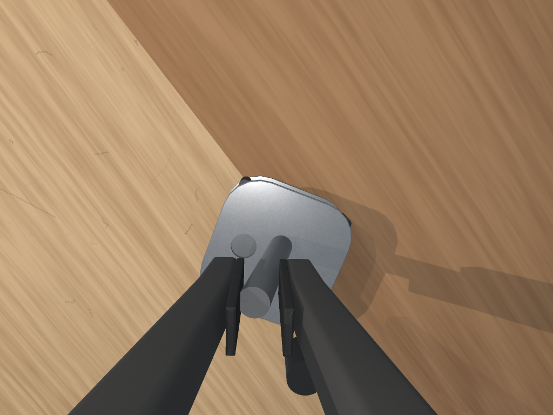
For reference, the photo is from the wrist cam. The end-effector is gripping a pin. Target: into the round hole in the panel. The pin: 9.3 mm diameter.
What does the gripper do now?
Tilt the pin's tail end 10° right, pivoting on its leading end. Shift the pin 16 mm left and 1 mm farther from the camera. Then slide it straight in.
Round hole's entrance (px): [243, 246]
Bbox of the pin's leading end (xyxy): [270, 235, 292, 256]
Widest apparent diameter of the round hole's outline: 26 px
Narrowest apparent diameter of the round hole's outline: 25 px
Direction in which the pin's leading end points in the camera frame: [0.15, -0.19, 0.97]
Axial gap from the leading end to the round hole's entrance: 3 mm
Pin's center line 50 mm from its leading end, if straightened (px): [288, 298]
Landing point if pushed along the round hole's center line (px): [280, 244]
